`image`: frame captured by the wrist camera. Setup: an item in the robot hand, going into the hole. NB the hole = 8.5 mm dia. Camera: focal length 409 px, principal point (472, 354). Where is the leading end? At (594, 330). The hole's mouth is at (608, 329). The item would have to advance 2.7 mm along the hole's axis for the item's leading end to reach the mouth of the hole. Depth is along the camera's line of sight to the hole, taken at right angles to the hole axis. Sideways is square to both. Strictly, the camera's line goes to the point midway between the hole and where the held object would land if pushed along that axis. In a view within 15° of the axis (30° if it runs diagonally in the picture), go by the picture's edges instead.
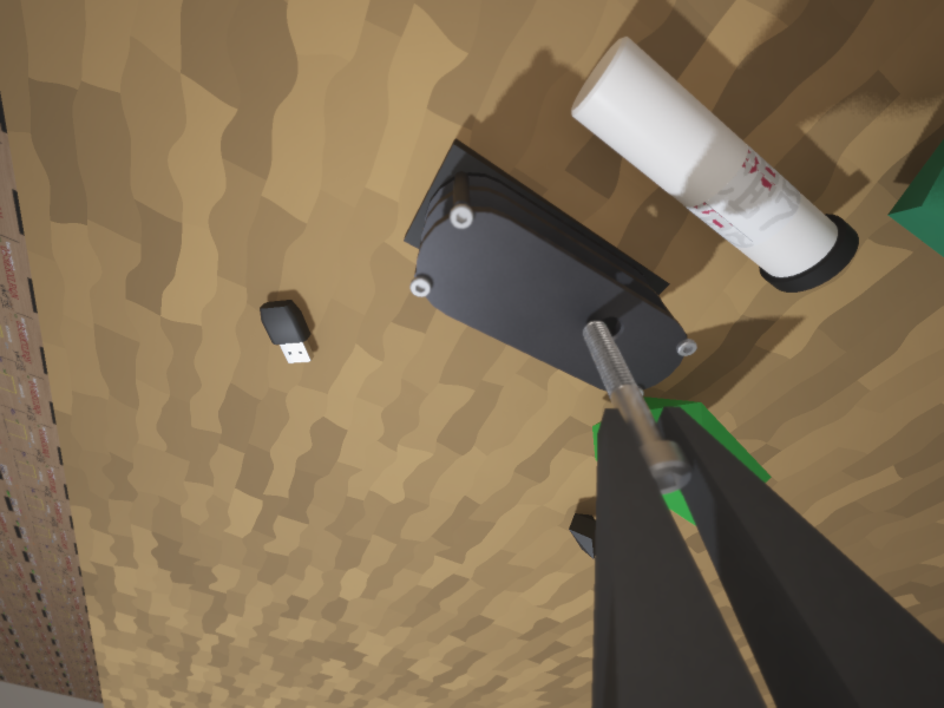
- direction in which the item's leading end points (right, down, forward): [-0.05, -0.63, 0.77]
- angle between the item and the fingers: 0°
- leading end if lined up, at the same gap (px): (611, 334)

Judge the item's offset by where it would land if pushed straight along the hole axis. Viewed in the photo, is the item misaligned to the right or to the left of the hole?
Left

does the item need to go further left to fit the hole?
no

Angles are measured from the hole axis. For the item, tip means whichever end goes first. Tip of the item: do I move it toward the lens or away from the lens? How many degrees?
Away from the lens, 2°

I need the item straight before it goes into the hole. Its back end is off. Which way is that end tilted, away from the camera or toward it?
Away from the camera.

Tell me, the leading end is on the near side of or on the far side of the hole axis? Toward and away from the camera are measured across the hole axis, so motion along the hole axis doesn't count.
near side

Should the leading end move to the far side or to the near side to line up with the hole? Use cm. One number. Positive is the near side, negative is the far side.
-0.44
